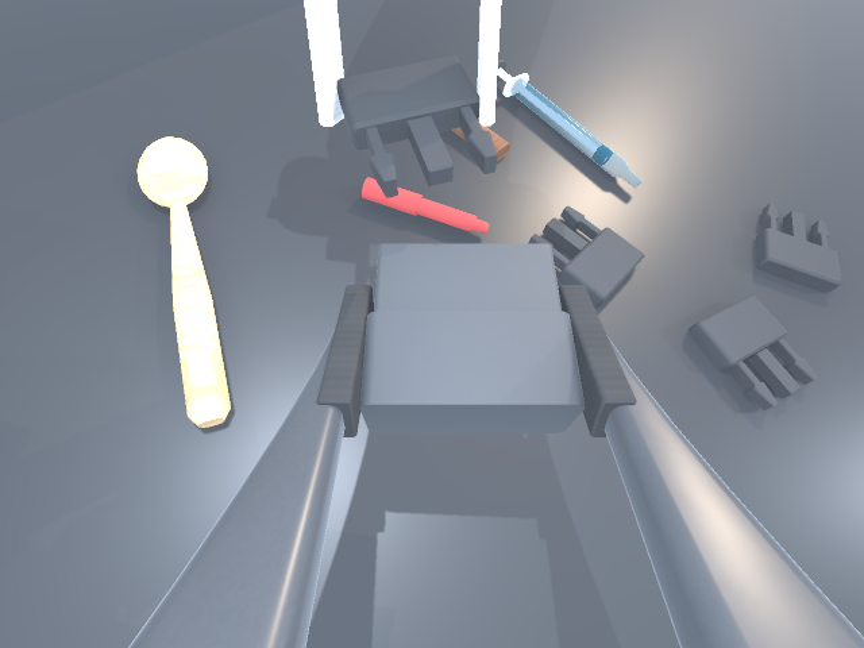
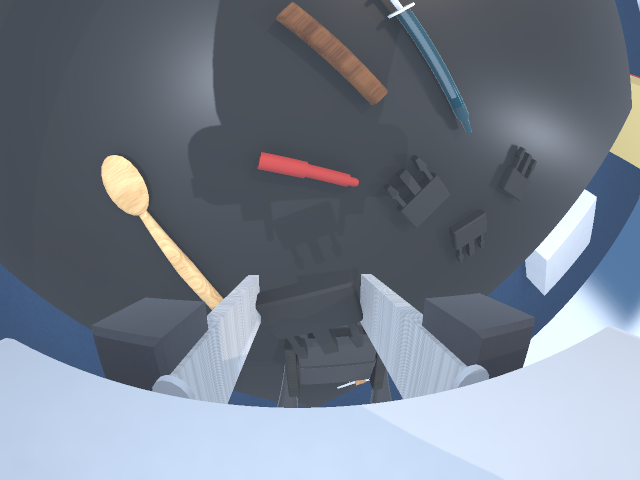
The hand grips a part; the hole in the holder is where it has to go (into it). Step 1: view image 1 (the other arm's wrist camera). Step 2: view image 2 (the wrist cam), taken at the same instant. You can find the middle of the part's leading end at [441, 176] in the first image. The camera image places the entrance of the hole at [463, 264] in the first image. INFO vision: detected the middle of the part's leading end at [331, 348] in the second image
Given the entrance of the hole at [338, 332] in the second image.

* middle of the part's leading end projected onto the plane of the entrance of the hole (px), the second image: [330, 362]
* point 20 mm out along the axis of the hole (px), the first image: [460, 210]
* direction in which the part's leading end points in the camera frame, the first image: [0.29, 0.83, -0.47]
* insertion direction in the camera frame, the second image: [0.01, 0.83, 0.56]
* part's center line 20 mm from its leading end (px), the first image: [419, 126]
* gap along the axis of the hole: 13.1 mm
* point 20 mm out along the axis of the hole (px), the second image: [340, 308]
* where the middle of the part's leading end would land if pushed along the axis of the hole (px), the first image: [442, 215]
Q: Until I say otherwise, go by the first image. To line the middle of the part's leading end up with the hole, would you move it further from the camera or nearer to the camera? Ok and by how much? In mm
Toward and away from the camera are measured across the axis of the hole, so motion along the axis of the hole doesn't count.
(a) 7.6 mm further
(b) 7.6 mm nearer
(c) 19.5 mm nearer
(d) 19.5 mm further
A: d
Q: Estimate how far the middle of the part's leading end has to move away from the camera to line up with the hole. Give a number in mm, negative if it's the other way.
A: 19.5
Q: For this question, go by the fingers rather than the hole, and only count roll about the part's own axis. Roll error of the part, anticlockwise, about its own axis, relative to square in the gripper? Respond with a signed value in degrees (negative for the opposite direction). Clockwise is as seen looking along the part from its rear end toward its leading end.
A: 0
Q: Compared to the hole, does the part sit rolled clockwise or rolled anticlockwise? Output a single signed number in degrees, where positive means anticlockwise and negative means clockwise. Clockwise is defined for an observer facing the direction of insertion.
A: -1
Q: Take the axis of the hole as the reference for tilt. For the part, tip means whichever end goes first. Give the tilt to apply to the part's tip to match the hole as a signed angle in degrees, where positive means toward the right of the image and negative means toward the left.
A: -17°
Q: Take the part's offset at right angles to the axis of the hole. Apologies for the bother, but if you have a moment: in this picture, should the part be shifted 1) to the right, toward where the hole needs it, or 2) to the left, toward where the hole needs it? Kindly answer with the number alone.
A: 1
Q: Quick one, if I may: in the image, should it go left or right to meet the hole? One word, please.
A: right
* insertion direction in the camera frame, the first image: [0.00, 0.87, -0.49]
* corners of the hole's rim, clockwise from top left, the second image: [307, 329], [366, 325], [368, 334], [307, 338]
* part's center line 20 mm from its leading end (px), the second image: [319, 324]
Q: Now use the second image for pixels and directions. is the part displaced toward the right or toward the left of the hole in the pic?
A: toward the left
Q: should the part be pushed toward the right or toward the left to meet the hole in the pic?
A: toward the right
